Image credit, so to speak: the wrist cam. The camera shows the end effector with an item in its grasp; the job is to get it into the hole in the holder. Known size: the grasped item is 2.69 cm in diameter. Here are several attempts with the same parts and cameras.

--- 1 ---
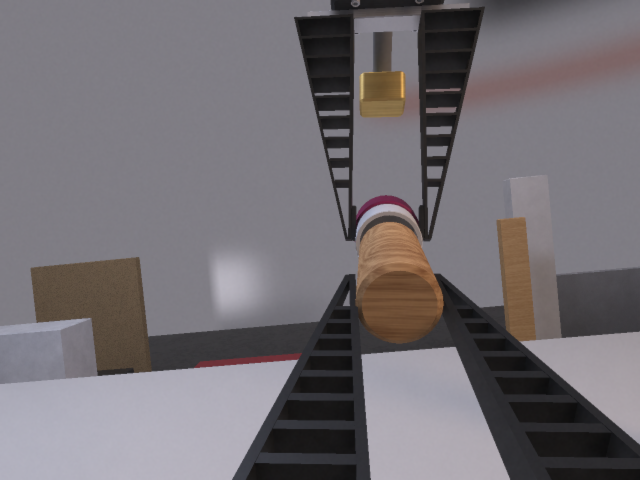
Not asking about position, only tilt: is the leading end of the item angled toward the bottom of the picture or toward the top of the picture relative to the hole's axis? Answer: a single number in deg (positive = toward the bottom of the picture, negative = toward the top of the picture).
0

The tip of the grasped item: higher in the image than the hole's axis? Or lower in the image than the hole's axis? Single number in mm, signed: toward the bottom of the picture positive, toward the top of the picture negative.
0

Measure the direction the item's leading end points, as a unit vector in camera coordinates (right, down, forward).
[0.11, -0.24, 0.96]

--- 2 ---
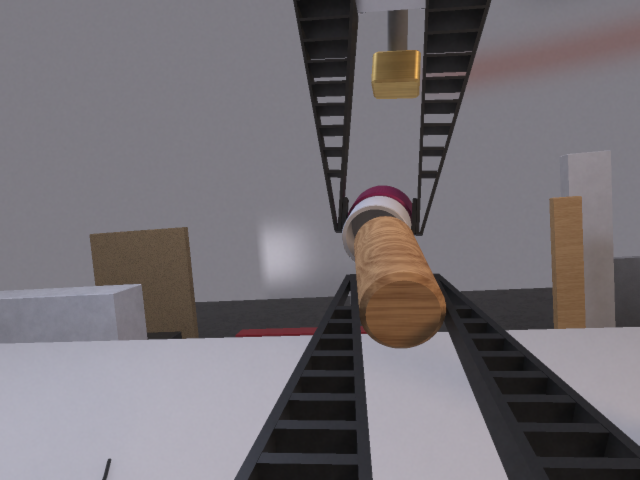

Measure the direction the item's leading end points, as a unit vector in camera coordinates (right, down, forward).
[0.05, -0.33, 0.94]

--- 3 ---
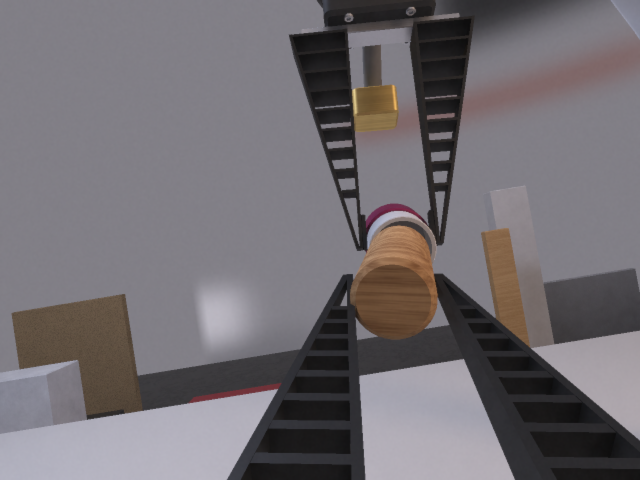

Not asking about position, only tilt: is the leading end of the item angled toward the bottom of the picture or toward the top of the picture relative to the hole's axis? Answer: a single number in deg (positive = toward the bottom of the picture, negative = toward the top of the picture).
0

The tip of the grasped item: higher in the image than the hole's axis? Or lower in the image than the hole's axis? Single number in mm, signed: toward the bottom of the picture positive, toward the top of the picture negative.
0

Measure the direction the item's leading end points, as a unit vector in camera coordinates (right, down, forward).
[0.20, -0.19, 0.96]
